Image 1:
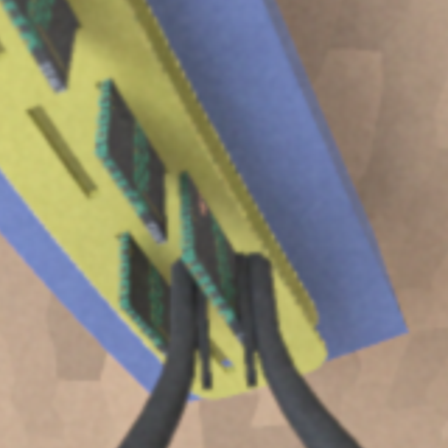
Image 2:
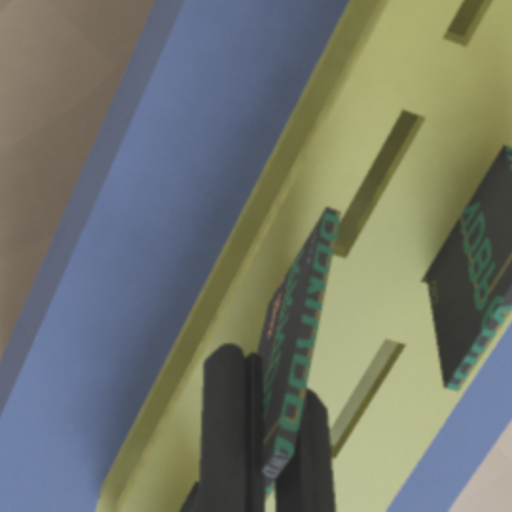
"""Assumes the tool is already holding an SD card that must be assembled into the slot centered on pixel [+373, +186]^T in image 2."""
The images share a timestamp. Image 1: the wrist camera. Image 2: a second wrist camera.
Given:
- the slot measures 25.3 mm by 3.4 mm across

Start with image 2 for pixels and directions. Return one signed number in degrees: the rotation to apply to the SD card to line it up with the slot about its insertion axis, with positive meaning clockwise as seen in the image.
3
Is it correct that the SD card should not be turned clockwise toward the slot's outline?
No
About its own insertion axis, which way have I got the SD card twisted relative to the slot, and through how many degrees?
Counterclockwise, through 3 degrees.
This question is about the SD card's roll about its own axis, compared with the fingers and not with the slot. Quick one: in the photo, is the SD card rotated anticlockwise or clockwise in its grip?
It's rotated anticlockwise in its grip.
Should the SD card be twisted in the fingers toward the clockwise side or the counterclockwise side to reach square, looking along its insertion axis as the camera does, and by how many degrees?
the clockwise side, 25 degrees
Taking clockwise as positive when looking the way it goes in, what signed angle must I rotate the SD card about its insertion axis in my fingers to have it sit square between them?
25°
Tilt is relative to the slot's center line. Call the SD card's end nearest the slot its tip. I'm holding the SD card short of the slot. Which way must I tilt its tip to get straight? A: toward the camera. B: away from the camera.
B
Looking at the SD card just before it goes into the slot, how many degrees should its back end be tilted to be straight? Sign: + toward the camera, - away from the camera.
+11°
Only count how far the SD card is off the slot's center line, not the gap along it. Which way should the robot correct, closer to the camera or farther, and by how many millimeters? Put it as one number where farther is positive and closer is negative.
-8.5 mm
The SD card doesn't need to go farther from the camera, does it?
No, it doesn't.
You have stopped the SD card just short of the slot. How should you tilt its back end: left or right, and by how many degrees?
Right, 12°
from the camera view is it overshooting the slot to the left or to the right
to the left
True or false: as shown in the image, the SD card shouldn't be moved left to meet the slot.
True
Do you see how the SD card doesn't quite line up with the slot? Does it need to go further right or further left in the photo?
It needs to go further right.
